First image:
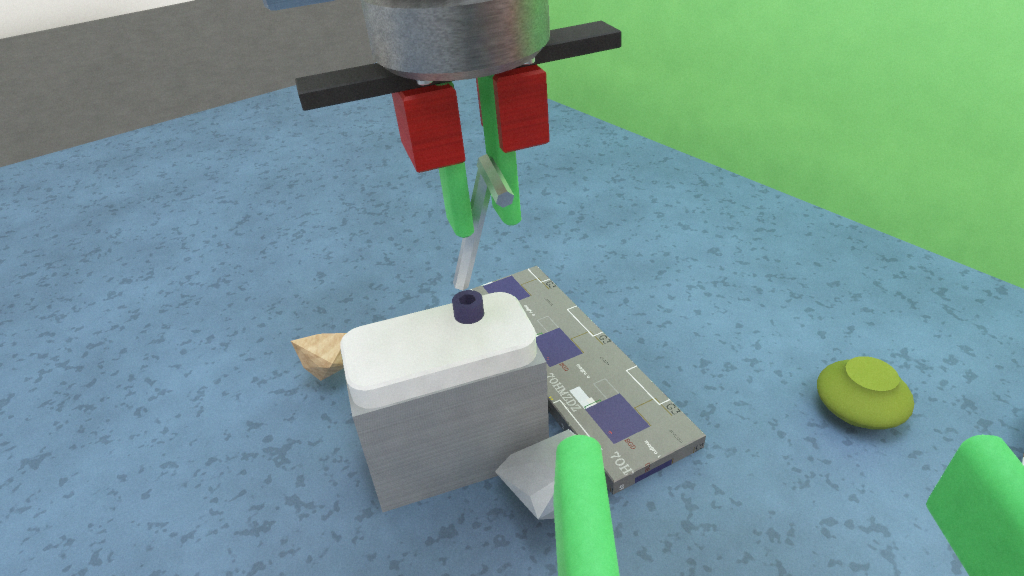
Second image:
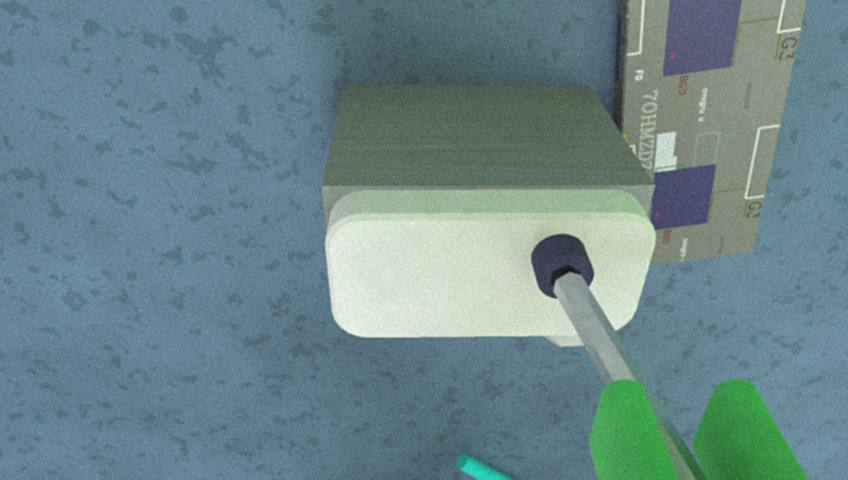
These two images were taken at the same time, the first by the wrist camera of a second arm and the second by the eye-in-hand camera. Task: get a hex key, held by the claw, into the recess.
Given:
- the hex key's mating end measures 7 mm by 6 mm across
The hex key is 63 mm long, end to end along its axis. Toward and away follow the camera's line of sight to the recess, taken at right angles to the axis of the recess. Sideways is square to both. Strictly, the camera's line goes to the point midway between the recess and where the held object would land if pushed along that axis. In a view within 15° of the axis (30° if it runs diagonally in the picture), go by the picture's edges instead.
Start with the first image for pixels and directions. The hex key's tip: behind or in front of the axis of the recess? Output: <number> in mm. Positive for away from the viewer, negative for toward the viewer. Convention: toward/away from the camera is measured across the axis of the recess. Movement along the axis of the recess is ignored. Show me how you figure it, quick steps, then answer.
The first image: leading end at (460, 285), recess at (467, 299)
The second image: leading end at (566, 281), recess at (565, 277)
Let g be the gap along the axis, d the offset away from the first image's camera, and s the offset to the right in the first image
s ≈ -2.1 mm
In the first image it looks 6.2 mm out along the axis: 0.79 g + 0.62 d = 6.2
In the second image it looks 0.9 mm out along the axis: 0.66 g - 0.63 d + 0.41 s = 0.9
Solving: g = 5.5 mm, d = 3.0 mm
Answer: +3.0
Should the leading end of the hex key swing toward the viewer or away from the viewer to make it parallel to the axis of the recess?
toward
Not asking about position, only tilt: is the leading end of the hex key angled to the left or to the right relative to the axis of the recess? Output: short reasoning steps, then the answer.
Leading end at (460, 285)
50 mm back along its center line: (482, 188)
If it were straight, that would be at (446, 181)
The difference has a component of 35.1 px to the right
At about 2.63 px/mm, that's 35.1 / 2.63 = 13.3 mm
Its tail end leans asin(13.3 / 50) = 15° that way, so its leading end points to the left
Answer: left
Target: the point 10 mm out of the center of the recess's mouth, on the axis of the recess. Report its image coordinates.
(464, 280)
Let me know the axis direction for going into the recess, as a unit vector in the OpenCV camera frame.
[0.06, 0.79, 0.61]
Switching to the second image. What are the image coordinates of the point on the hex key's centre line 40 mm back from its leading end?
(663, 446)
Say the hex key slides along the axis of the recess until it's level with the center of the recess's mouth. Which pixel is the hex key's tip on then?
(561, 266)
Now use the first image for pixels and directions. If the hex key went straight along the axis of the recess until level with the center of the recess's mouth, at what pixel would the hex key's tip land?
(461, 295)
